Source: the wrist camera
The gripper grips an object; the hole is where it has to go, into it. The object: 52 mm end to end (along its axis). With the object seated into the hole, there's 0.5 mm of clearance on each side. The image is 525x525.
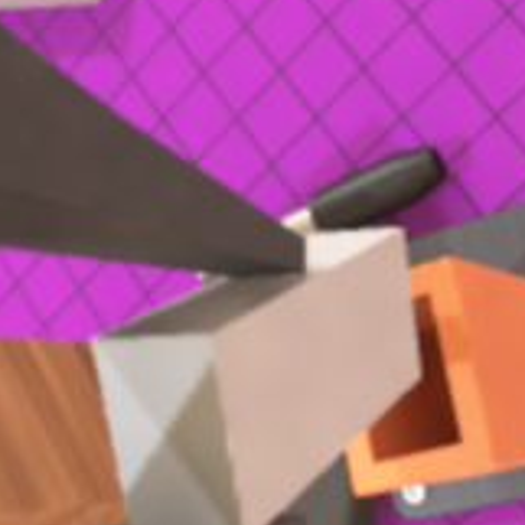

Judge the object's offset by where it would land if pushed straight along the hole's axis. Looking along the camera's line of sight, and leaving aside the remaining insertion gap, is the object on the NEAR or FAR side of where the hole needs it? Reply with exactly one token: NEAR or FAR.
FAR

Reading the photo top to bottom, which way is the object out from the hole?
Toward the top

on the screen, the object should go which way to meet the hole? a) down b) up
a

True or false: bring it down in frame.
True

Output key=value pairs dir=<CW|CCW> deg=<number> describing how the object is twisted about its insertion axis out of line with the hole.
dir=CW deg=13.4

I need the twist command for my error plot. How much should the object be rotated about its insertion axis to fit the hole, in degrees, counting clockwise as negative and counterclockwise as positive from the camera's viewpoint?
13.4°

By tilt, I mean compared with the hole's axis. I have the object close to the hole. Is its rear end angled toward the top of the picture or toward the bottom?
Bottom

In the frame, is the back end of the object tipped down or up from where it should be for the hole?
down

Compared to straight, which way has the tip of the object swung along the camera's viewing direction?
Away from the camera
